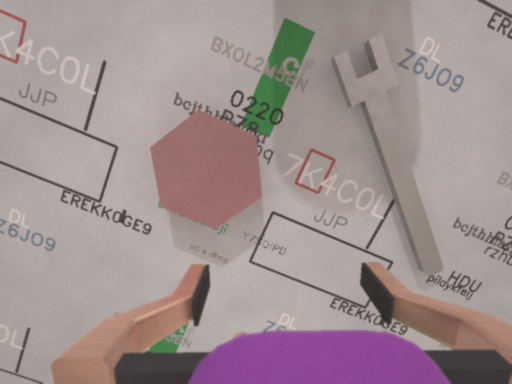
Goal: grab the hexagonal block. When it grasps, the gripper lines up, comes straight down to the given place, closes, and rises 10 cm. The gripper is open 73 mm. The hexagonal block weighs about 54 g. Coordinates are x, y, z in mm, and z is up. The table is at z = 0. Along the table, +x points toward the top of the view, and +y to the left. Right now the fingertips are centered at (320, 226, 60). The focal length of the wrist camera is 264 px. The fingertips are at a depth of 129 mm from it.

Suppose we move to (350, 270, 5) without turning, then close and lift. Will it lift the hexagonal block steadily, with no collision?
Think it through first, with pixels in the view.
Open fingertips: (156, 190) and (265, 188)
Their height above the table: 5 mm
Way in: clear.
The fingers overlap it by 12 mm from their tips.
Width at the pads: 64 mm
Once gripped, the pads press on it head-on.
Weight: about 54 g
Center of mass: (209, 170), 14 mm horizontally from the middle of where it's gripped
The pads can hold that.
Answer: Yes.

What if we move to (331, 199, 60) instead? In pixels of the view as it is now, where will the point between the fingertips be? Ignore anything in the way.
(343, 253)

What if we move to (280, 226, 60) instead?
(283, 343)

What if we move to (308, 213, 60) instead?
(311, 296)

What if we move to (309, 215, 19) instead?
(294, 256)

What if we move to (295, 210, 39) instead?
(308, 294)

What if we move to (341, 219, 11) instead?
(289, 206)
